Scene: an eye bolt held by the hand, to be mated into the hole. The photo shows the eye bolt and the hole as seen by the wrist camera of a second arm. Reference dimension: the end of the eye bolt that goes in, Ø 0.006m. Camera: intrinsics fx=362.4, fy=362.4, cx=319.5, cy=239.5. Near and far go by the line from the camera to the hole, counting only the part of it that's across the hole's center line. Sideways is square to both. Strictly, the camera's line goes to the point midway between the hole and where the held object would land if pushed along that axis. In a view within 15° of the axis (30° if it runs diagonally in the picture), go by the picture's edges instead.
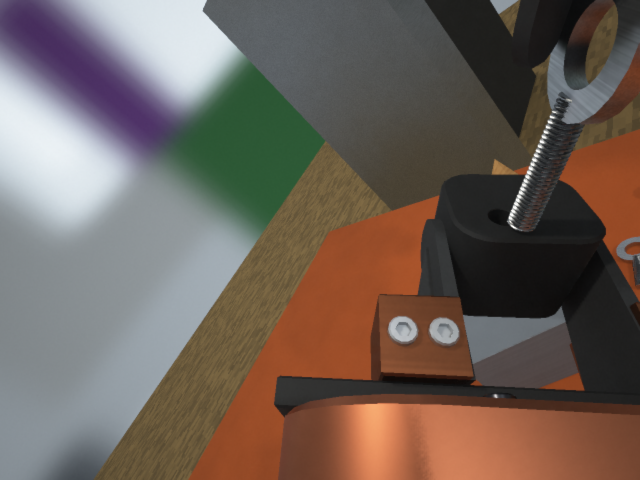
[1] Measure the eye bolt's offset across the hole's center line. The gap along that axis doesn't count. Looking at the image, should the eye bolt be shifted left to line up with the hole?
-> Yes
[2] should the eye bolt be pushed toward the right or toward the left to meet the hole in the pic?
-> toward the left
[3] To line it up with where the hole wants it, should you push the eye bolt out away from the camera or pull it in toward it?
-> Push out
